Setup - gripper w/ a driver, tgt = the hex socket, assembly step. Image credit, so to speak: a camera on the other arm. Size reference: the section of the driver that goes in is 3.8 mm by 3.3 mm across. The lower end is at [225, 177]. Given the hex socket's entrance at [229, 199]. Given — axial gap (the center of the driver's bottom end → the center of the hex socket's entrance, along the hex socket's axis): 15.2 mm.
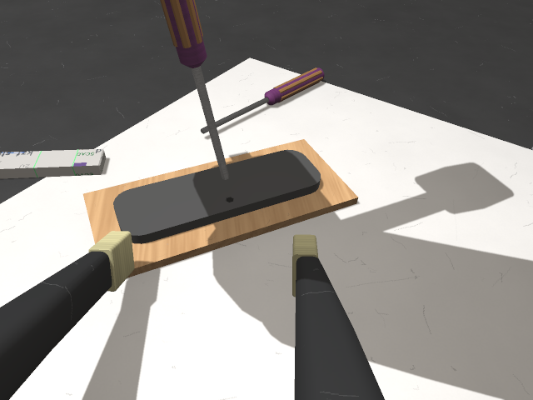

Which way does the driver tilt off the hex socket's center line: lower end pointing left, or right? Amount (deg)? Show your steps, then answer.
Lower end at [225, 177]
50 mm back along its center line: [202, 92]
If it were straight, that would be at [223, 87]
The difference has a component of 20.9 px left
At about 2.38 px/mm, that's 20.9 / 2.38 = 8.8 mm
Its back end leans asin(8.8 / 50) = 10° that way, so its lower end points right
=> right, 10 degrees

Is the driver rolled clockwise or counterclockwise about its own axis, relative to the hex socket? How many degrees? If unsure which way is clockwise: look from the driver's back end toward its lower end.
Hard to tell from this view: somewhere between 13 degrees clockwise and 35 degrees counterclockwise. A closer look or another angle would help.

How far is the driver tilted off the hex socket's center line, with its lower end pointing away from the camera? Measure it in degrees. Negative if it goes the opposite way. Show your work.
Lower end at [225, 177]
50 mm back along its center line: [202, 92]
If it were straight, that would be at [223, 87]
The difference has a component of 3.1 px closer to the camera
At about 1.15 px/mm, that's 3.1 / 1.15 = 2.7 mm
Its back end leans asin(2.7 / 50) = 3° that way, so its lower end points farther from the camera
=> 3
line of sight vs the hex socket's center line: 47 degrees
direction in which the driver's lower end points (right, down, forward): [0.13, 0.68, 0.72]
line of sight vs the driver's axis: 48 degrees
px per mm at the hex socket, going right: 1.9
